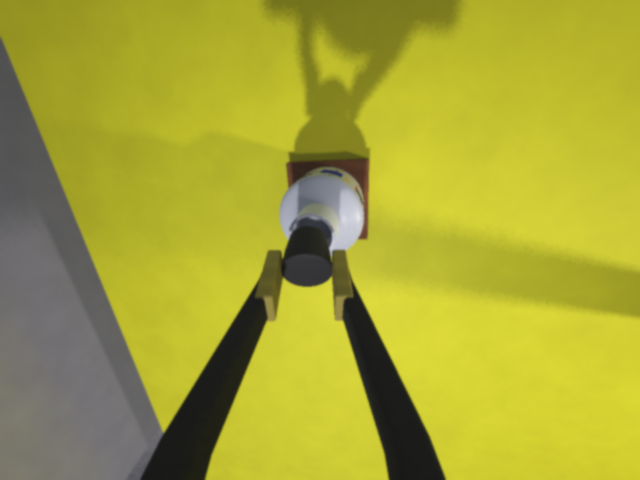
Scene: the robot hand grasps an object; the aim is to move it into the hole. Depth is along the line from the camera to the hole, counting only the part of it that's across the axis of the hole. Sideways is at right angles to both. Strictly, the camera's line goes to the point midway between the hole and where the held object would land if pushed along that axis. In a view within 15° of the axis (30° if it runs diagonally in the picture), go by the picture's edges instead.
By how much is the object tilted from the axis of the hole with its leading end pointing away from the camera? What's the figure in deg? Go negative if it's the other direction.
-16
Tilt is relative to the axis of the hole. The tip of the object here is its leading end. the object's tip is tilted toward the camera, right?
yes
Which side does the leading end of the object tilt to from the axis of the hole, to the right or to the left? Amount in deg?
left, 17 degrees
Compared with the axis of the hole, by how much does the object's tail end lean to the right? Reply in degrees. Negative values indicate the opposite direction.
17
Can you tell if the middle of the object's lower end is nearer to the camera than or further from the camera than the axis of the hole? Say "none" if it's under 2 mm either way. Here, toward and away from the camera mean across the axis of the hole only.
none
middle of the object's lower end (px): (308, 240)
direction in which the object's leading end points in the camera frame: [-0.01, -0.70, 0.72]
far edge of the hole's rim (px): (303, 253)
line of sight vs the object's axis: 44 degrees
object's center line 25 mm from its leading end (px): (306, 270)
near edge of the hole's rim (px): (320, 219)
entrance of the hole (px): (311, 236)
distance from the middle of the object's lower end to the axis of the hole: 1.5 mm
